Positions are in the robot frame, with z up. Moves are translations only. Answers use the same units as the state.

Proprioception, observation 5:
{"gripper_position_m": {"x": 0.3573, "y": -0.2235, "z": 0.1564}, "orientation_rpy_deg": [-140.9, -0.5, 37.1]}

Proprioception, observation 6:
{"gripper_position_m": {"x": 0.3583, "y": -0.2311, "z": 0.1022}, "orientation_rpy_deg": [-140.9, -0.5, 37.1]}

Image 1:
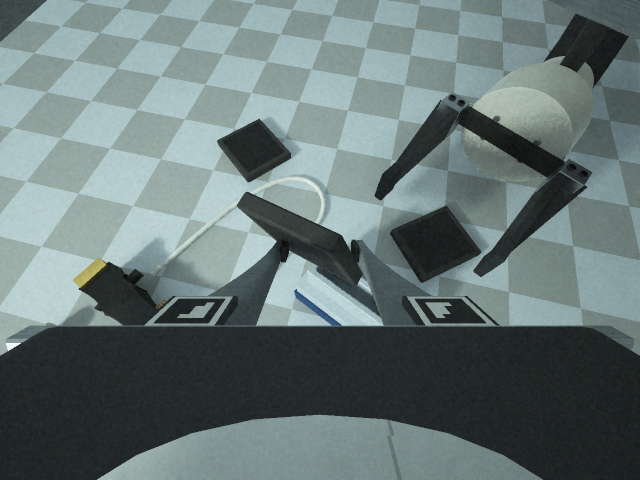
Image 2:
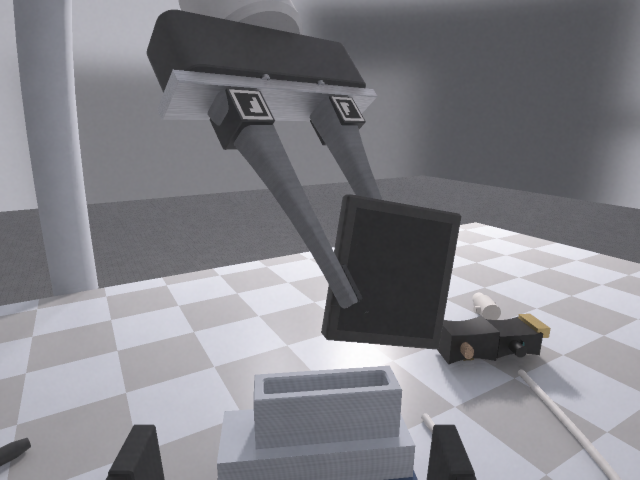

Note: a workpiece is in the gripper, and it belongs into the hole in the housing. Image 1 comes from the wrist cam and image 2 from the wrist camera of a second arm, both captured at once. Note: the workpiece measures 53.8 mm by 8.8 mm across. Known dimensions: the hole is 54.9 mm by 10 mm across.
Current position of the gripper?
{"x": 0.3583, "y": -0.2311, "z": 0.1022}

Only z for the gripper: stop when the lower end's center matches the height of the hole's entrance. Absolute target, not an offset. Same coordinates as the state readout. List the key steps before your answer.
Now at {"x": 0.3583, "y": -0.2311, "z": 0.1022}
Move by {"x": 0.0000, "y": 0.0000, "z": -0.0163}
x: 0.3583 + 0.0000 = 0.3583
y: -0.2311 + 0.0000 = -0.2311
z: 0.1022 - 0.0163 = 0.0859
=> {"x": 0.3583, "y": -0.2311, "z": 0.0859}

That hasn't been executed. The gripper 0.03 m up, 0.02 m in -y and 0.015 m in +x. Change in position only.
{"x": 0.0150, "y": -0.0200, "z": 0.0300}

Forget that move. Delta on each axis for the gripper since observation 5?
{"x": 0.0010, "y": -0.0076, "z": -0.0542}
